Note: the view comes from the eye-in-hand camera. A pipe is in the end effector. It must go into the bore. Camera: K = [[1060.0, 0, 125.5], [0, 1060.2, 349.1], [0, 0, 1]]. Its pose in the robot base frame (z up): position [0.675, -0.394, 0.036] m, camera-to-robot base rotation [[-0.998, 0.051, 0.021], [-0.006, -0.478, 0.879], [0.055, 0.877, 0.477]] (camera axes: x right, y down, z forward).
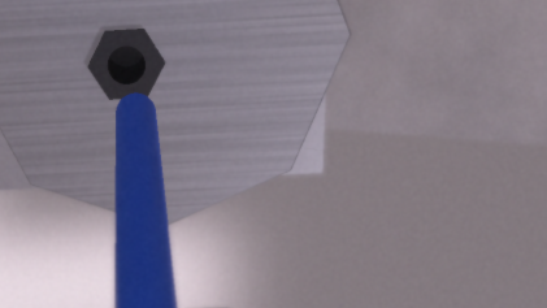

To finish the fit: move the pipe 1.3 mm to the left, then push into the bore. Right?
Yes. It's already straight, so go ahead.
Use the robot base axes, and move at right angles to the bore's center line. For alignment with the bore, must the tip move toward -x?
No
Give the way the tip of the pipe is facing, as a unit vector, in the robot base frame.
[0.00, 1.00, 0.00]
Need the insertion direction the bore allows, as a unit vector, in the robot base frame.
[0.00, 1.00, 0.00]
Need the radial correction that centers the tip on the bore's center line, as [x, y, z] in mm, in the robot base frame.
[1.3, 0.0, 0.2]
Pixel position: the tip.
(135, 113)
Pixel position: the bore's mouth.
(126, 65)
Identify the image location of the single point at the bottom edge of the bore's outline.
(126, 84)
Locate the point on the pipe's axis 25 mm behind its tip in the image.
(138, 161)
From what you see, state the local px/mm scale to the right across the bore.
5.1
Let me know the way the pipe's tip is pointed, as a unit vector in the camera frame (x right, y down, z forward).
[-0.01, -0.48, 0.88]
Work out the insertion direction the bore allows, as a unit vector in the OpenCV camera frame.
[-0.01, -0.48, 0.88]
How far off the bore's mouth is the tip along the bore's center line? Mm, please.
Unclear from nearly end-on: roughly 18 to 41 mm. A look from the side would settle it.
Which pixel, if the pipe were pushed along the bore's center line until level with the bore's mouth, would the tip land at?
(133, 64)
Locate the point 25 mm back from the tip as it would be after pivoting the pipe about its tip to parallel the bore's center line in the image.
(138, 161)
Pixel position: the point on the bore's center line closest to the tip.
(127, 114)
